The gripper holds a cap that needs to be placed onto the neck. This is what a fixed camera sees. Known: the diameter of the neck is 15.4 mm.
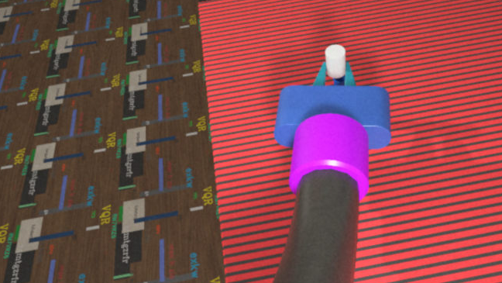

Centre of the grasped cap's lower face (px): (336, 71)
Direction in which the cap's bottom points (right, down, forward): [0.12, 0.61, 0.79]
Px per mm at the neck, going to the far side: 0.6
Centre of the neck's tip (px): (340, 78)
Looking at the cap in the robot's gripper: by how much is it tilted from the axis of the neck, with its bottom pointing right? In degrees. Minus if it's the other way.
1
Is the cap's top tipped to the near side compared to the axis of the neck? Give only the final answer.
Yes
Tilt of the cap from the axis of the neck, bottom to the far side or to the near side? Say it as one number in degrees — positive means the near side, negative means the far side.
-6
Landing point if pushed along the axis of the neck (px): (336, 78)
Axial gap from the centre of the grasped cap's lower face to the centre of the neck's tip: 11 mm
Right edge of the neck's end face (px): (346, 77)
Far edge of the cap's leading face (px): (336, 64)
